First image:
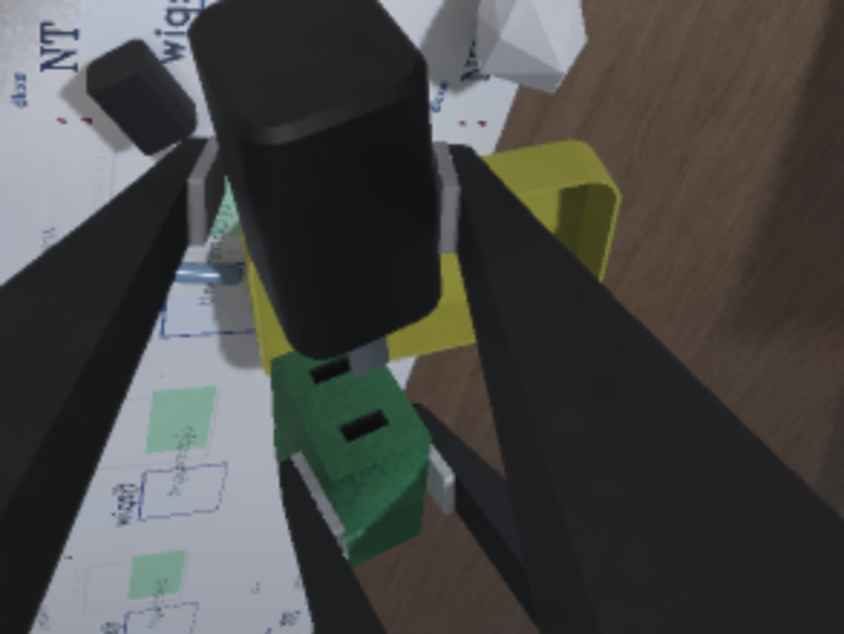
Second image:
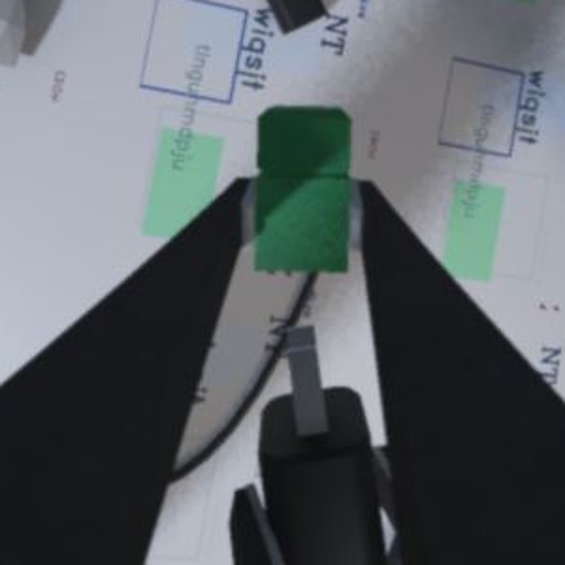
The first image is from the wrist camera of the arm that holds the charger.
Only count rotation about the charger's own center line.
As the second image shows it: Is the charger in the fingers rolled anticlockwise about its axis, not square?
no
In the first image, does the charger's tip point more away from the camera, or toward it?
away
